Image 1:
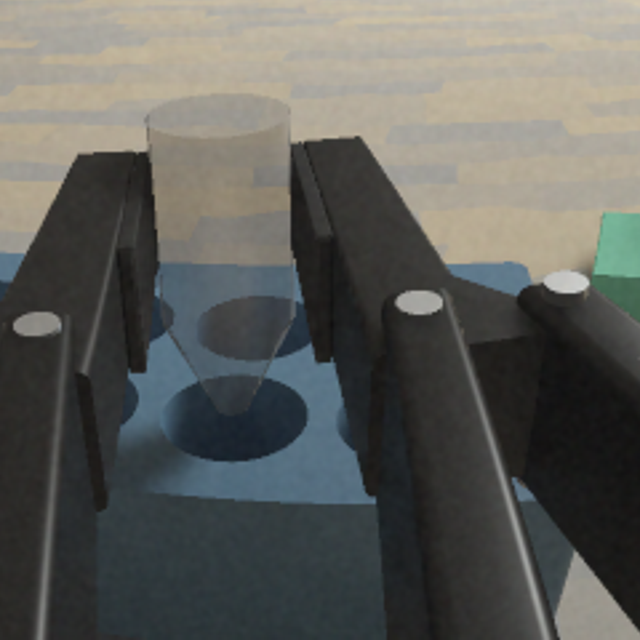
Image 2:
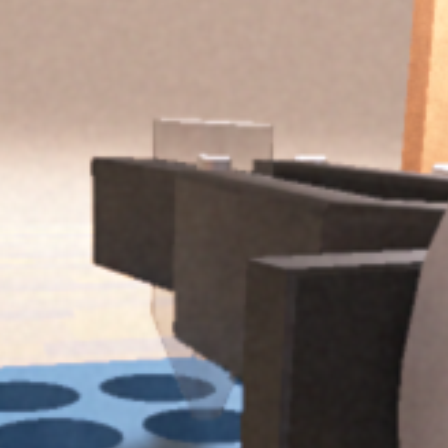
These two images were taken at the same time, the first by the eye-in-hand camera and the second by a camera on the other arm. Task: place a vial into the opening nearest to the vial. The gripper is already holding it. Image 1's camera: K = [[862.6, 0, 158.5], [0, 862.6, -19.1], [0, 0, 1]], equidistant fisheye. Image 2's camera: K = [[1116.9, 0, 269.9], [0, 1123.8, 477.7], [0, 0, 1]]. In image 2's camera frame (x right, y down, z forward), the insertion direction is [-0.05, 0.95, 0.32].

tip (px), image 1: (232, 406)
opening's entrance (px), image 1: (234, 415)
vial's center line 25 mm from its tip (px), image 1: (226, 284)
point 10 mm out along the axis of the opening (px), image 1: (232, 370)
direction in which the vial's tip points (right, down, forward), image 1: [0.07, 0.99, 0.15]
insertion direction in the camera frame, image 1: [0.07, 0.99, 0.15]
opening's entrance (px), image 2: (207, 424)
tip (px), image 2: (205, 415)
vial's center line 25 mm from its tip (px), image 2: (209, 286)
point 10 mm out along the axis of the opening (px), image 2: (209, 374)
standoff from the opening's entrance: 0.18 cm
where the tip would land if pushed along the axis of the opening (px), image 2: (205, 424)
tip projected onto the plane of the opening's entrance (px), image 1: (232, 414)

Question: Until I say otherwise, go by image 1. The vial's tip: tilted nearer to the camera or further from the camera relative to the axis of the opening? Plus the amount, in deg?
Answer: 0°
